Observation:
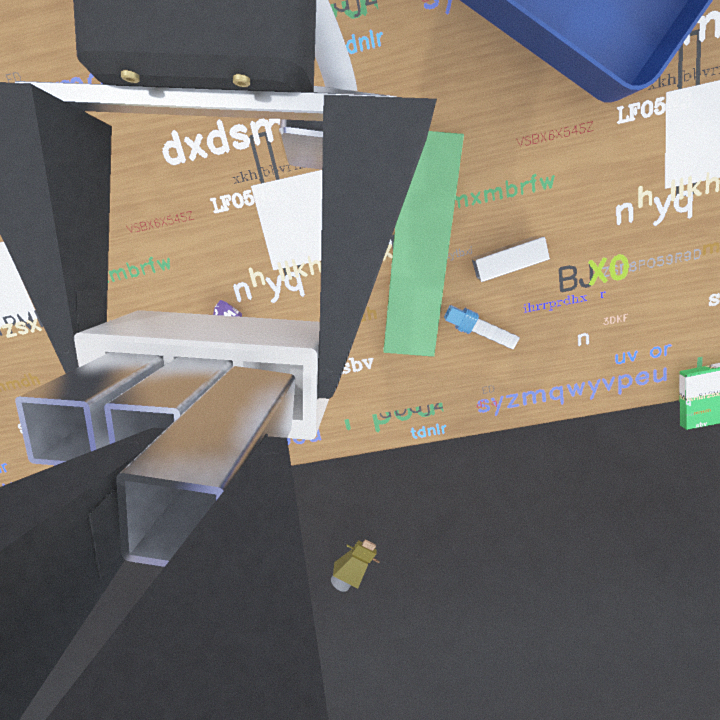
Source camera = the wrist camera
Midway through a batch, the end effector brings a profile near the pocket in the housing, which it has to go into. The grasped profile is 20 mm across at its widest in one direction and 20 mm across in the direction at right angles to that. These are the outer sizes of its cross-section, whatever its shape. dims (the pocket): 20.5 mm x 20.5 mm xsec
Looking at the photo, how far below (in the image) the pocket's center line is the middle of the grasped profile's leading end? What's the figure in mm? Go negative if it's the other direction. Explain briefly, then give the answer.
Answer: Leading end at (261, 399), pocket at (273, 391)
Gap along the axis ≈ 14.1 mm
Pushed straight in, it lands at (273, 383)
Its miss has a component of 8.0 px toward the top of the picture
Scale that way ≈ 2.72 px/mm
Offset = 8.0 / 2.72 = 2.9 mm
So: -2.9
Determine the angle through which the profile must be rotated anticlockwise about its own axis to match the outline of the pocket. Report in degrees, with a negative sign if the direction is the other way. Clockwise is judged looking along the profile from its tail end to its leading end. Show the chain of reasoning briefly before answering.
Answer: Across its leading end, its midline runs from (230, 395) to (293, 404)
Matched to the pocket, that would run from (230, 397) to (293, 402)
So it's rolled about 4° clockwise
So: +4
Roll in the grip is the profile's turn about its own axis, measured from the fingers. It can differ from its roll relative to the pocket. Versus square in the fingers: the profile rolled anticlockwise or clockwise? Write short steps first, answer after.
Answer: Across its leading end, its midline runs from (230, 395) to (293, 404)
Square in the fingers, that would run from (230, 397) to (293, 402)
So it's rolled about 4° clockwise
So: clockwise
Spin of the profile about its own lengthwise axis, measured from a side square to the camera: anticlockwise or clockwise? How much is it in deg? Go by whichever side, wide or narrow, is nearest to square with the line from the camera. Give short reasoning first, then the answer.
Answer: Across its leading end, its midline runs from (230, 395) to (293, 404)
Square to the camera, that would run from (234, 381) to (288, 417)
So it's rolled about 29° anticlockwise
So: anticlockwise, 29 degrees
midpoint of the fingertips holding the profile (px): (223, 455)
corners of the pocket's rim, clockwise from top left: (243, 361), (303, 365), (303, 420), (245, 416)
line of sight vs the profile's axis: 29 degrees
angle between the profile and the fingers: 0 degrees
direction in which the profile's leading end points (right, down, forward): [0.07, -0.32, 0.95]
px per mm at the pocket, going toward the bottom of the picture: 2.7
